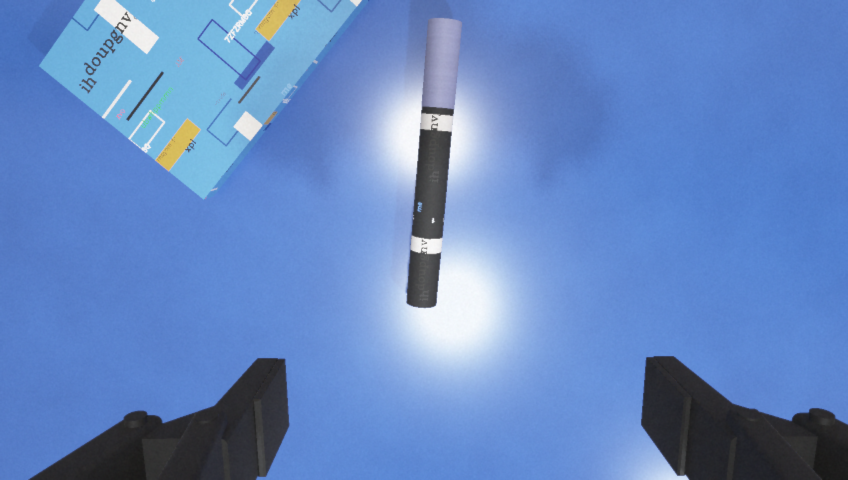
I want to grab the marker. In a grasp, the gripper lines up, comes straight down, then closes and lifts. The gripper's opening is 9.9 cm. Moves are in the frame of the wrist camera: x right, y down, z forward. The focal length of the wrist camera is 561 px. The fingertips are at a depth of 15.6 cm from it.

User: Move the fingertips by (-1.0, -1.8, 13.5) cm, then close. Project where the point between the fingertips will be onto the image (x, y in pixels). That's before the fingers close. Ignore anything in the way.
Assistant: (426, 287)

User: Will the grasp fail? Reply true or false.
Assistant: false
